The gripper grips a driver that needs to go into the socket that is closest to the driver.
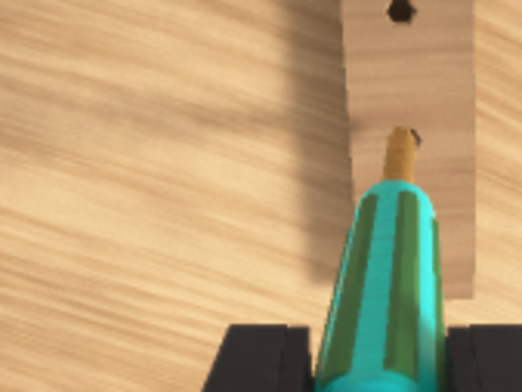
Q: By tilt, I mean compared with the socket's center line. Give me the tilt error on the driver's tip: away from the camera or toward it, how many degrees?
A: Away from the camera, 5.0°

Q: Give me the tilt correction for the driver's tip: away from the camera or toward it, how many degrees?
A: Toward the camera, 5.0°

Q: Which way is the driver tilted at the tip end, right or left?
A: Right

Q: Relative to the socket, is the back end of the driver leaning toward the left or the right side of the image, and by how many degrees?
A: Toward the left side, 2.6 degrees

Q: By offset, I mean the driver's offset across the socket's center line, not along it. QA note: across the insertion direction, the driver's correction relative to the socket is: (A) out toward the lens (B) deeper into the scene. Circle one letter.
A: B
